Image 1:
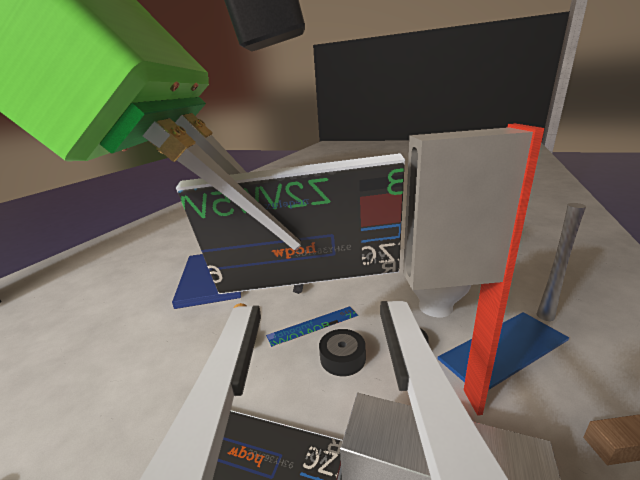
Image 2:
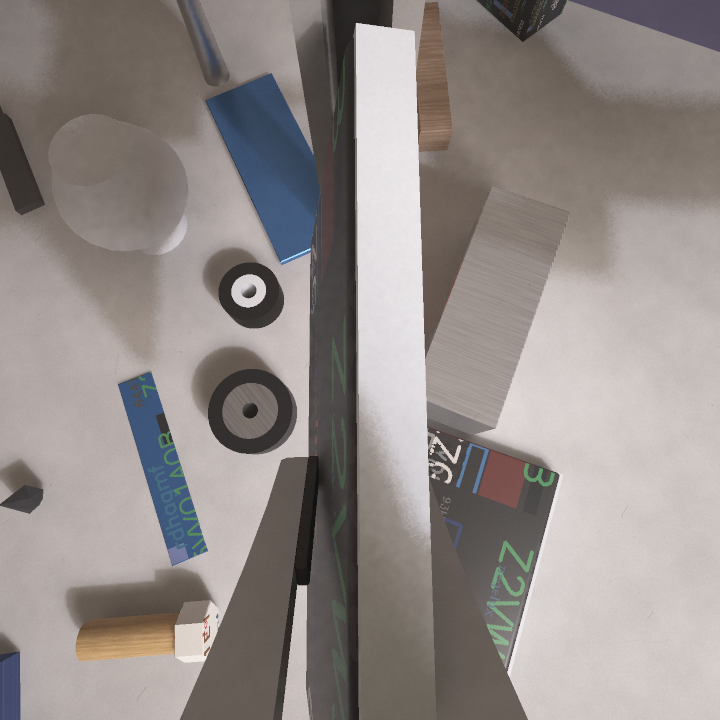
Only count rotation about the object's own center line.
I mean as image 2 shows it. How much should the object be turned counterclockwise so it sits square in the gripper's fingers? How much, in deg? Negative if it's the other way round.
10.6

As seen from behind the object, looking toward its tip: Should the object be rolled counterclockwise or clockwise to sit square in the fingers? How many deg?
10.6° counterclockwise

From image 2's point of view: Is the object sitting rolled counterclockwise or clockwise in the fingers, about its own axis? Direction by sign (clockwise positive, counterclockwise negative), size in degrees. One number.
10.6

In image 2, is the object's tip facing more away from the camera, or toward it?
away
